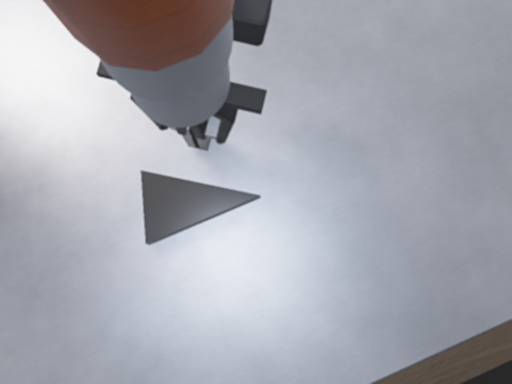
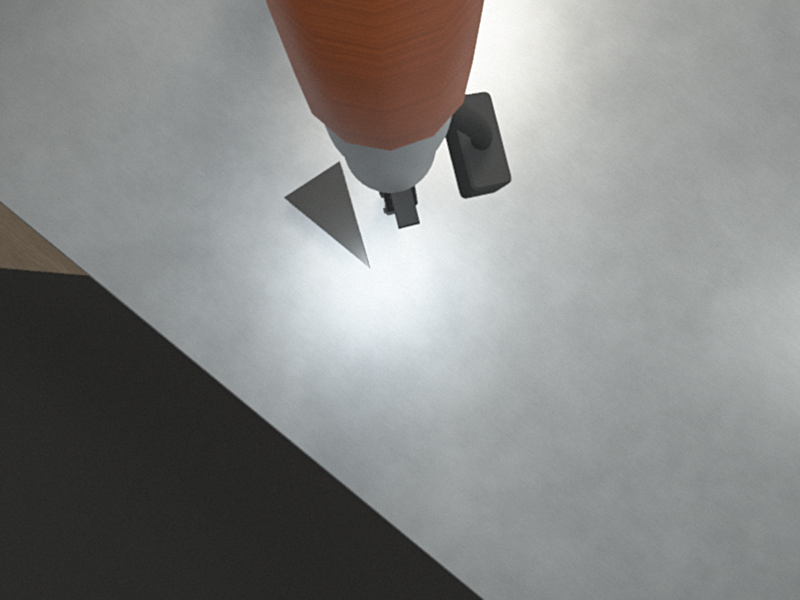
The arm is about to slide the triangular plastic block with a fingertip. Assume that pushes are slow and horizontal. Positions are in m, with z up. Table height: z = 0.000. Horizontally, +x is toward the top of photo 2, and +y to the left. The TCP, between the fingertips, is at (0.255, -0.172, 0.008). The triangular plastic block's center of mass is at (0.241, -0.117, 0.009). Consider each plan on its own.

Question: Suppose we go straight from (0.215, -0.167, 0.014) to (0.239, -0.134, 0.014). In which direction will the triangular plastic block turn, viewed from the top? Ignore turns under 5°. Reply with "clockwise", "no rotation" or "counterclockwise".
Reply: no rotation

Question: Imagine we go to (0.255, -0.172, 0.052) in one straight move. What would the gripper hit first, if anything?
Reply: Nothing

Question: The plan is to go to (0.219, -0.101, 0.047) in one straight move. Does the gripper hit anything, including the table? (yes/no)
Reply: no

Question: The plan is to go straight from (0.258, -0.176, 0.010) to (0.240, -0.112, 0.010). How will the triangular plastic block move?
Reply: It slides along with almost no turn.

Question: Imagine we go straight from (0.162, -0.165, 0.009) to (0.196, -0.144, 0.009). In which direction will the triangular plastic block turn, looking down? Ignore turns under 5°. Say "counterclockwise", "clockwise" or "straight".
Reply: straight

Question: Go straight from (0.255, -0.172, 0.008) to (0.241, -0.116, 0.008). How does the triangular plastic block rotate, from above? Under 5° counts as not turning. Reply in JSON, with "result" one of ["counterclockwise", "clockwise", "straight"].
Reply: {"result": "straight"}

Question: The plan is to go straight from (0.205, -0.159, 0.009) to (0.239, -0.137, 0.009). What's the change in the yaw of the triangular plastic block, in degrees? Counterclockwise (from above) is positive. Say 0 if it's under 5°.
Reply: 0

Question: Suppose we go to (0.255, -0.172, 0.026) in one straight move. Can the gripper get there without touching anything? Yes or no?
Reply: Yes
